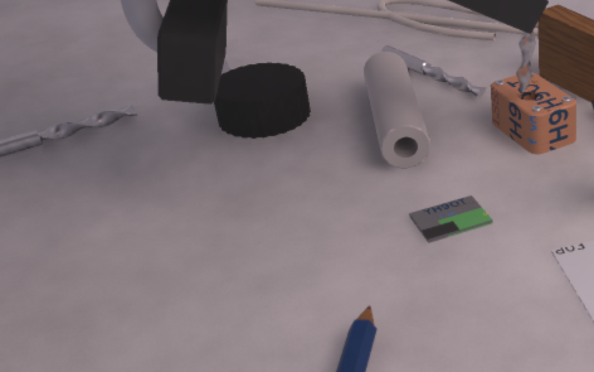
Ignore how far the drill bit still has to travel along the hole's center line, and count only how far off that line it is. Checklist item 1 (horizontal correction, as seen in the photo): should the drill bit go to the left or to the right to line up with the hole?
Right

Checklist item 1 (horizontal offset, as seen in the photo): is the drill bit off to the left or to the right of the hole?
Left

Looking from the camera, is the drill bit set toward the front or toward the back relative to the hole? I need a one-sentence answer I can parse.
It is set toward the front.

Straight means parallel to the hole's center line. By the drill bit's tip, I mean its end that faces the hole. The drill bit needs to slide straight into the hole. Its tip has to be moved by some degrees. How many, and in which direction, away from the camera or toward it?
21 degrees, toward the camera.

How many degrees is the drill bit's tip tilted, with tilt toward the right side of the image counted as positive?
-5°
